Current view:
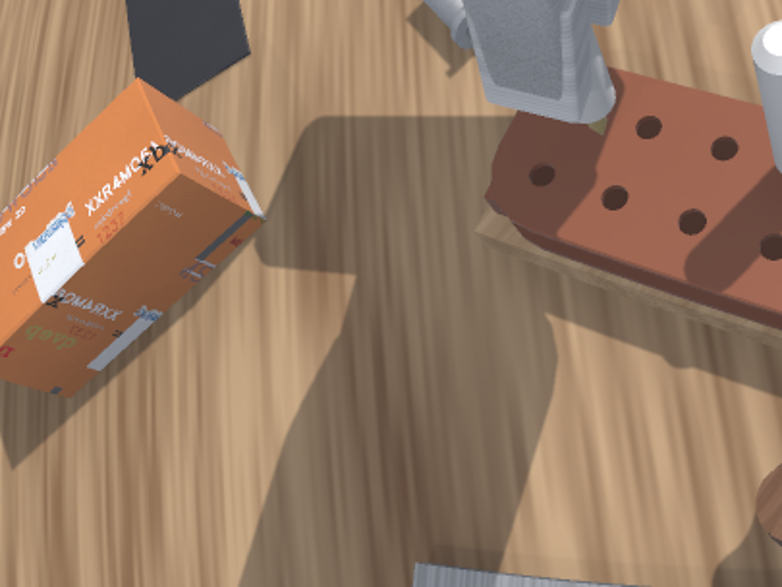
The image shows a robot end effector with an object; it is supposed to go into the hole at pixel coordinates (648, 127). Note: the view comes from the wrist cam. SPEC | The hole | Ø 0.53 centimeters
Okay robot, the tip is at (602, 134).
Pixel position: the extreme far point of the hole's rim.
(643, 117)
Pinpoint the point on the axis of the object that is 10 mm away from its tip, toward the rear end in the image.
(592, 110)
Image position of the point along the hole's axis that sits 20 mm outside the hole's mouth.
(625, 70)
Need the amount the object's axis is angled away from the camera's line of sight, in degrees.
28°
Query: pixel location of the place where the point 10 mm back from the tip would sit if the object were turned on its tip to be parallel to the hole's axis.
(589, 107)
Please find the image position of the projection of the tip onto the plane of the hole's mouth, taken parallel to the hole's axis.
(604, 138)
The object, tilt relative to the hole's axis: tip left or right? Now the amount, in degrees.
Left, 2°
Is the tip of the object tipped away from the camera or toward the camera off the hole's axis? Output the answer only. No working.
Away
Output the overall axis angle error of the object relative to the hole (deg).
6°
